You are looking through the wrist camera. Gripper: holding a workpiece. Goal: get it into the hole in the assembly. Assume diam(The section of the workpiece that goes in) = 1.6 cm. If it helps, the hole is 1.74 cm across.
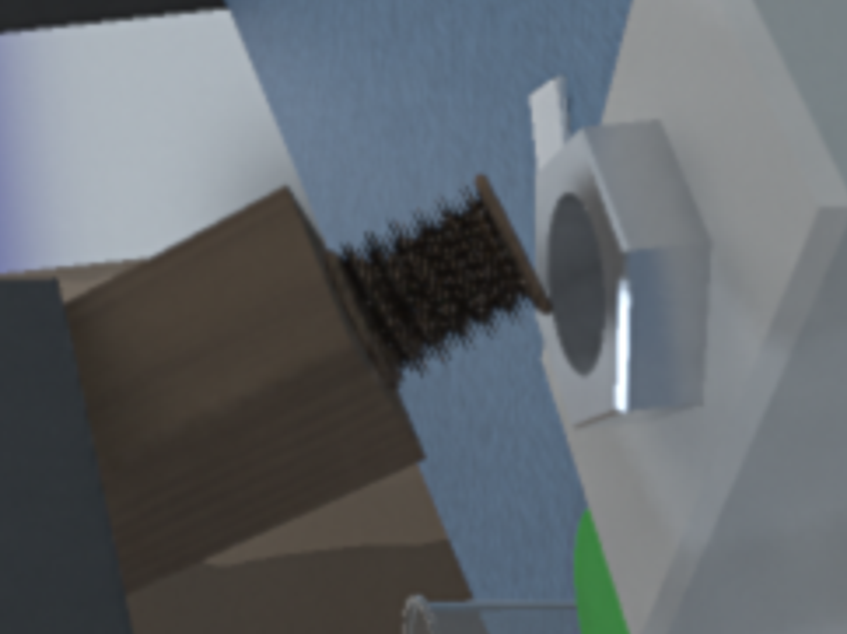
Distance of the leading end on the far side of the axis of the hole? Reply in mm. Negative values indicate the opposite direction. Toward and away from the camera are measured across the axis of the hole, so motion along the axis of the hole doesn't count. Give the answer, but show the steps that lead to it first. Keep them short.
Leading end at x=519, y=241, hole at x=574, y=284
Gap along the axis ≈ 3.2 mm
Pushed straight in, it lands at x=552, y=238
Its miss has a component of 17.9 px further from the camera
Scale that way ≈ 3.11 px/mm
Offset = 17.9 / 3.11 = 5.8 mm
So: +5.8

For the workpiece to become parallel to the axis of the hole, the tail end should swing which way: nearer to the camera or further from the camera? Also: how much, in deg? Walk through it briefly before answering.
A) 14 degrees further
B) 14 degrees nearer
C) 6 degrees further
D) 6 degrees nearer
If it were straight, the workpiece would be seen about 75° from end-on
It's seen about 89° from end-on
Its tail end leans 89 - 75 = 14° further from the camera, so its leading end points nearer to the camera
So: B
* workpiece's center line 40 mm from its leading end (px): x=158, y=420
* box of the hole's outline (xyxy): [547, 192, 605, 376]
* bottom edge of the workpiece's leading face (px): x=553, y=308
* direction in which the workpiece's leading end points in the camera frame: [0.86, -0.44, -0.27]
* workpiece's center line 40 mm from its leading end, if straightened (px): x=110, y=285
